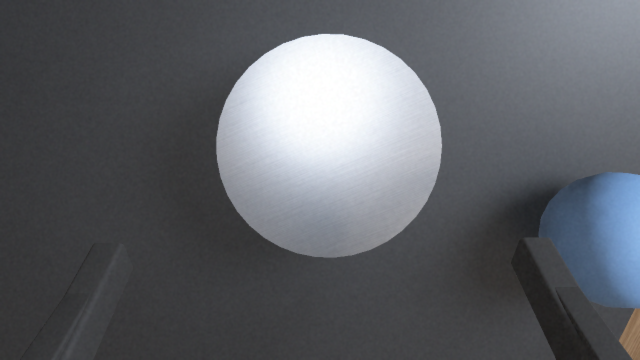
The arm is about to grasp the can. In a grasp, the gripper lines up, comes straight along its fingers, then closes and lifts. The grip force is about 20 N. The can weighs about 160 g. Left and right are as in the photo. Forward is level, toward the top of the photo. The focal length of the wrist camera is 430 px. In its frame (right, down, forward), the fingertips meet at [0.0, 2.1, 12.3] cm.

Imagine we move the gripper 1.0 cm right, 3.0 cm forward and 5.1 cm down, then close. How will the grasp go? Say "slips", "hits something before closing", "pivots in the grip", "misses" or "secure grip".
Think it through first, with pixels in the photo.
Open fingertips: [205, 131] and [490, 127]
Their height above the table: 2.9 cm
Way in: clear.
The fingers overlap it by 0.8 cm from their tips.
Width at the pads: 8.4 cm
Once gripped, the pads press on it head-on.
Weight: about 160 g
Center of mass: [328, 145]
The pads can hold that.
Answer: secure grip

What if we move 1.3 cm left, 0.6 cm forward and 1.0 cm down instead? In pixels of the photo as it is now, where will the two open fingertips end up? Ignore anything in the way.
[98, 223] and [458, 219]

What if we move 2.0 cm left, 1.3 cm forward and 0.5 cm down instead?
[64, 206] and [444, 201]

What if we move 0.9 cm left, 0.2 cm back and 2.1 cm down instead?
[131, 235] and [460, 231]

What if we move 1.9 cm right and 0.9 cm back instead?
[198, 283] and [577, 278]
